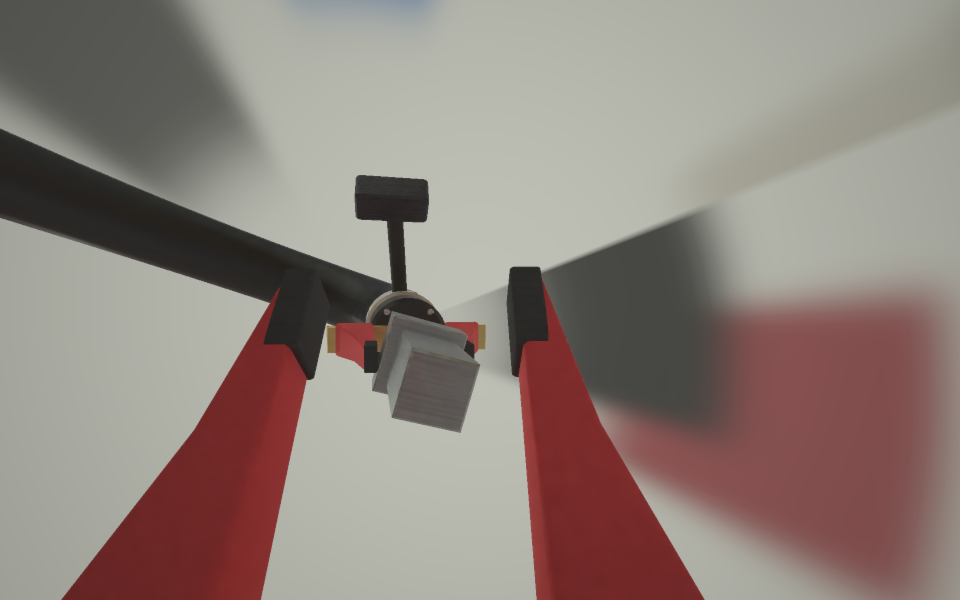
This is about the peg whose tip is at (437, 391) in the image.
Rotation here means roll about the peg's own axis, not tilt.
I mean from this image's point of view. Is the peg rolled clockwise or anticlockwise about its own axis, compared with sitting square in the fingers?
Clockwise

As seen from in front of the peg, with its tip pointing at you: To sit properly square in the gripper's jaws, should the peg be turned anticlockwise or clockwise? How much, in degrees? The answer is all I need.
16° anticlockwise
